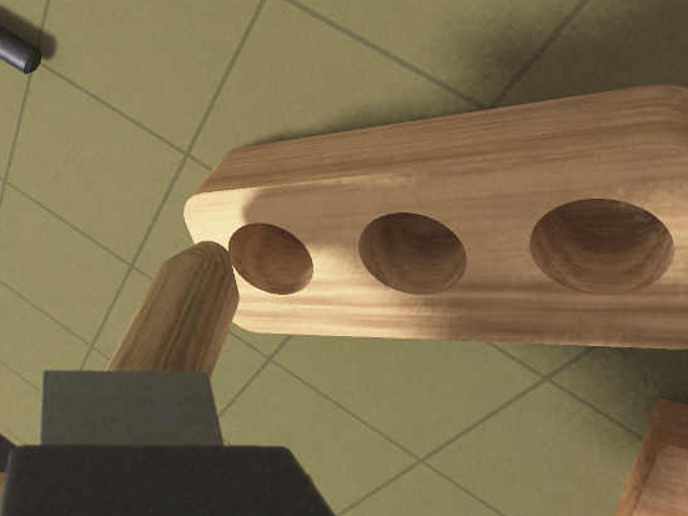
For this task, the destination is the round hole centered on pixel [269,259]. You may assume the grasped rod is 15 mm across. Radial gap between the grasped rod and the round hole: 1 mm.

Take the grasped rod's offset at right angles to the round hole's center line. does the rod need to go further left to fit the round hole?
no

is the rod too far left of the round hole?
yes

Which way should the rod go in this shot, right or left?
It should go right.

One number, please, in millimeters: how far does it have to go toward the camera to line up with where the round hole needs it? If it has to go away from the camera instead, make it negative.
-3.2 mm

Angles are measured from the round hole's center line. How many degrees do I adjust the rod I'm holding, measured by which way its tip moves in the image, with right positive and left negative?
8°

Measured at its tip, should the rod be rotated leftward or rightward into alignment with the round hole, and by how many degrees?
Rightward, 8°
